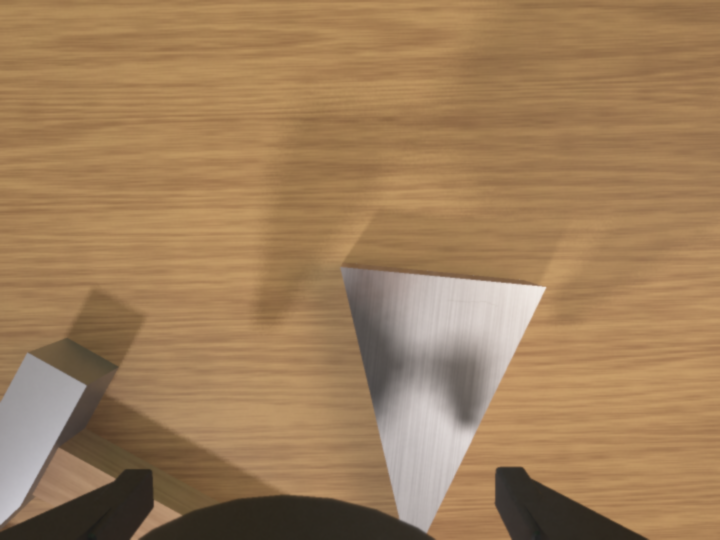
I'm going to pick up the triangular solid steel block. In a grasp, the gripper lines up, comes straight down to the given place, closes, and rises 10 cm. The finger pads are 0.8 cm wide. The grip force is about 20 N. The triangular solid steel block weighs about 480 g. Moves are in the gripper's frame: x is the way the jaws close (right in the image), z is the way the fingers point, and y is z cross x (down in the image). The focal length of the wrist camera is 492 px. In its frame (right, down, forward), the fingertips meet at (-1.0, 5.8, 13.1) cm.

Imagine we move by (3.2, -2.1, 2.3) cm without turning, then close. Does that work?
No

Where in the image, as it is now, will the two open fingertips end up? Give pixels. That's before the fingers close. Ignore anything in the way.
(285, 384) and (579, 382)

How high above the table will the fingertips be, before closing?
2.3 cm
